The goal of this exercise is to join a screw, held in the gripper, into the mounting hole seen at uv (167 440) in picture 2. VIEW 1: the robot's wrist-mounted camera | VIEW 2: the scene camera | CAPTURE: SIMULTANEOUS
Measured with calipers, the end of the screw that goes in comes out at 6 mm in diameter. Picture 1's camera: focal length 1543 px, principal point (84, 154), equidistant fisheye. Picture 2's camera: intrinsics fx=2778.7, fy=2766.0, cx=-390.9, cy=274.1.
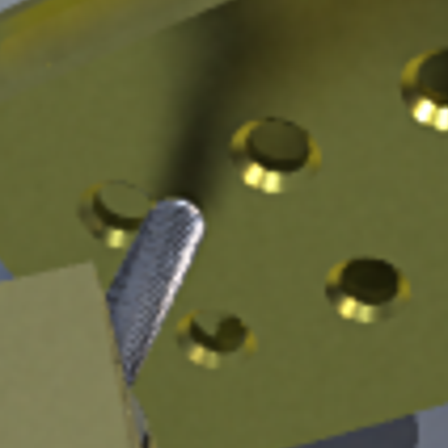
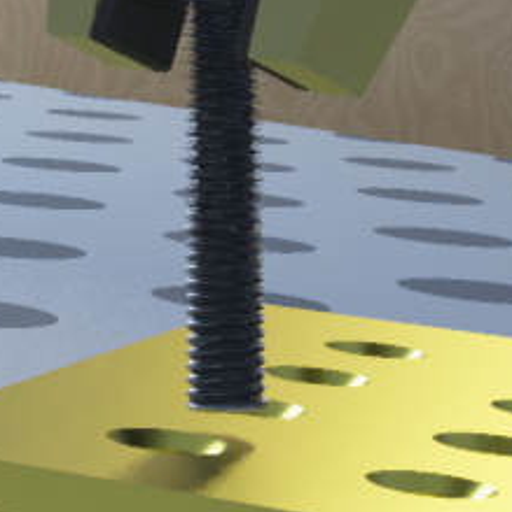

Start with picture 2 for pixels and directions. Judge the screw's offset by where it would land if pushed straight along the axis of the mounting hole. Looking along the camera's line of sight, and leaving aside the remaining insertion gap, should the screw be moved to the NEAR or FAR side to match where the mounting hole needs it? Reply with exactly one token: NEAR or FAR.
NEAR
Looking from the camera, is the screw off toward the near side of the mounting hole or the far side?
Far side
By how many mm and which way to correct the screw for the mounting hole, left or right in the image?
4 mm left
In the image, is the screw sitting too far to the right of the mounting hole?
Yes
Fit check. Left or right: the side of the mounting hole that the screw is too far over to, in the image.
Right
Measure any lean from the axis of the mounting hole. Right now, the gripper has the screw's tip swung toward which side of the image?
Right
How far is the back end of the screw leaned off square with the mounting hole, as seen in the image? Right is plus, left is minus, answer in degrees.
-6°
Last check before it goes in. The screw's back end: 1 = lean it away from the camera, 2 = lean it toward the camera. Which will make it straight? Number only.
2
